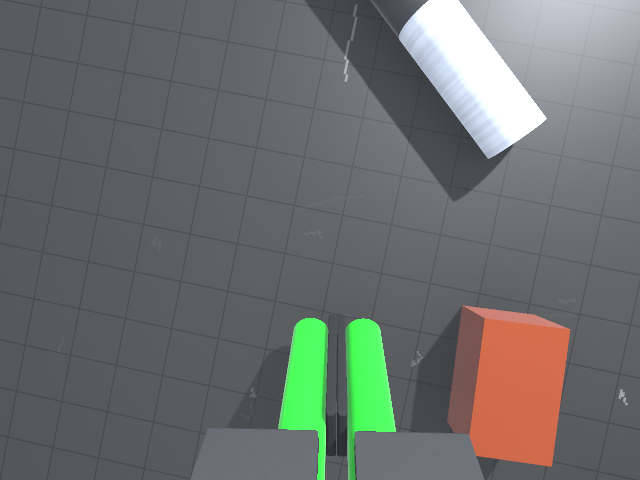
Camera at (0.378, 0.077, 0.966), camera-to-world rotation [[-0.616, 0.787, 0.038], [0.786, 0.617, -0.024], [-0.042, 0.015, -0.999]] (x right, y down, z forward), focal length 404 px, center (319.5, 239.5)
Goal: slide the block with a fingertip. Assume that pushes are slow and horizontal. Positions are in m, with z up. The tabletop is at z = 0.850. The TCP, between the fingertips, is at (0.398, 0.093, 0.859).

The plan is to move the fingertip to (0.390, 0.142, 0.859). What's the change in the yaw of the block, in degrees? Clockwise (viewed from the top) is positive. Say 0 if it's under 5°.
-52
